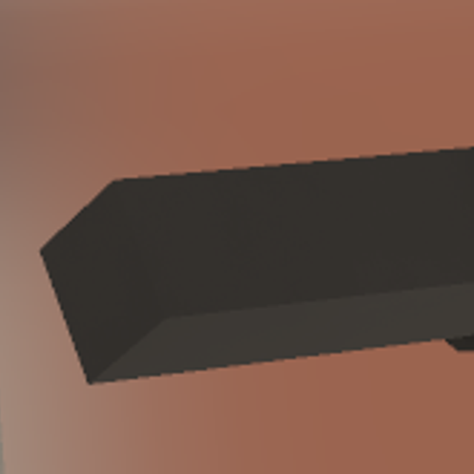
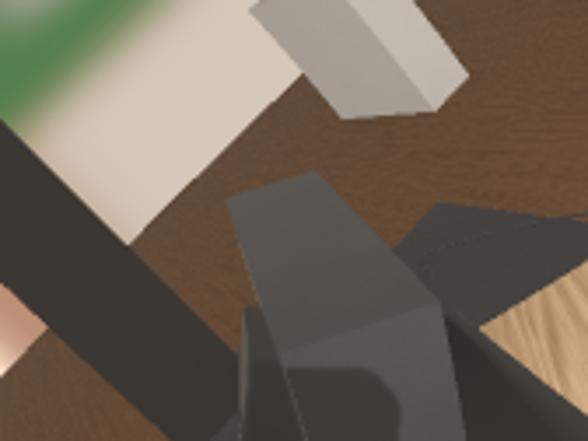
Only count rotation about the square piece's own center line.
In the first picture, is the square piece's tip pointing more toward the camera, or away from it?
toward

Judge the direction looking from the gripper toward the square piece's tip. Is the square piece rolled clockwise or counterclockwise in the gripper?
counterclockwise
